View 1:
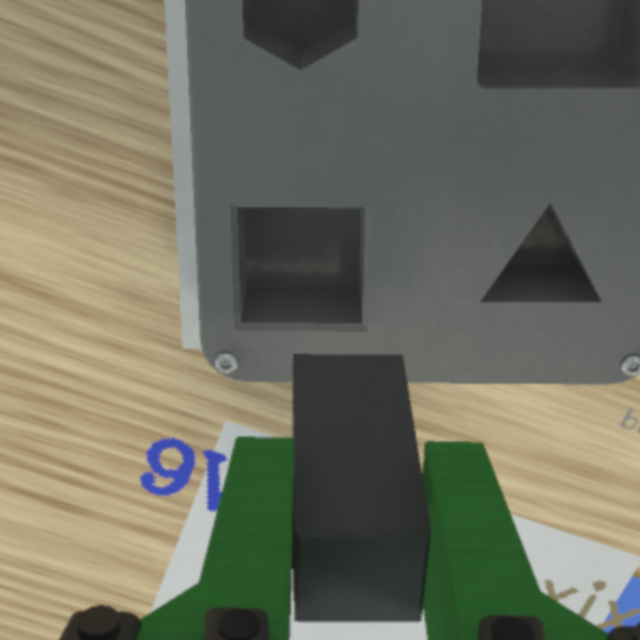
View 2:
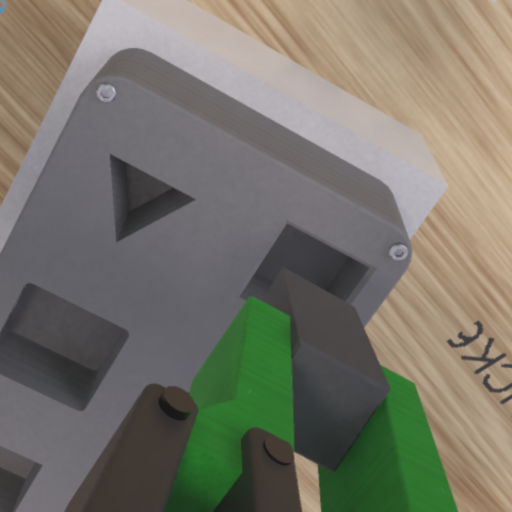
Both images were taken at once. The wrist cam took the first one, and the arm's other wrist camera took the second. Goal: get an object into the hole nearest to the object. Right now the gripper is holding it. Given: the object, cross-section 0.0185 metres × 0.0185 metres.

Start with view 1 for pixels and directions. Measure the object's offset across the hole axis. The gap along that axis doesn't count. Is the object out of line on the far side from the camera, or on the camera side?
On the far side from the camera, 8.3 mm.
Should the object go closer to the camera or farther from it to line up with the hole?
Closer
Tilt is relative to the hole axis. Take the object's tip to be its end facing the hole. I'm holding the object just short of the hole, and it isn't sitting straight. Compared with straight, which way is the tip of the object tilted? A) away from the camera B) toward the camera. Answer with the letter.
B
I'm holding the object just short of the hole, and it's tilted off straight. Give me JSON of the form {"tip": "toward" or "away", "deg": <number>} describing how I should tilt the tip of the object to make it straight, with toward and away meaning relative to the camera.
{"tip": "away", "deg": 10}
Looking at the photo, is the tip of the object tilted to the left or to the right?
To the left.
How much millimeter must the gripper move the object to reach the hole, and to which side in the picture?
8.2 mm to the left
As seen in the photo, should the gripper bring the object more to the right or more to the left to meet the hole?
It should bring it more to the left.
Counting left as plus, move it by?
8.2 mm
